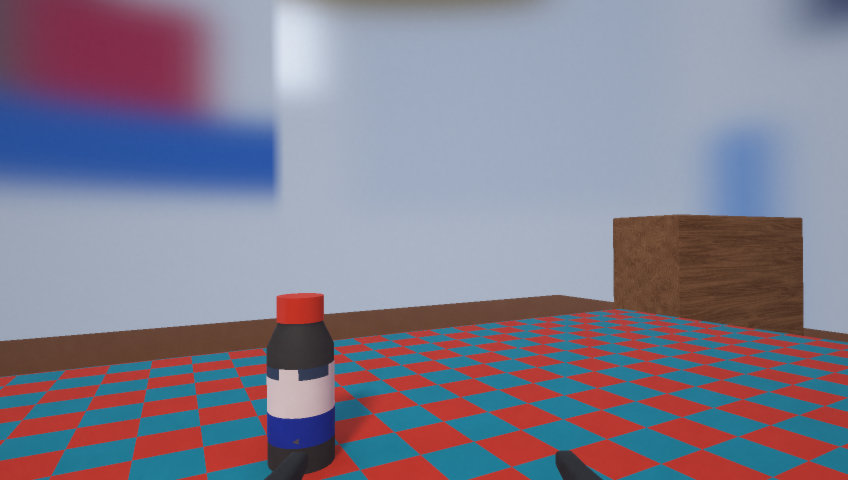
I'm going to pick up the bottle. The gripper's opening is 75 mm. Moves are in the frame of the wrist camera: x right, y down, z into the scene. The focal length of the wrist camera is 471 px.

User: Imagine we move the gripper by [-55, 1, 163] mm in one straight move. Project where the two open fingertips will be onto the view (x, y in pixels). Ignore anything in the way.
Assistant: [285, 343] and [400, 343]

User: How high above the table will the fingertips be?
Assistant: 66 mm

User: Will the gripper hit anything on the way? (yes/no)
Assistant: yes
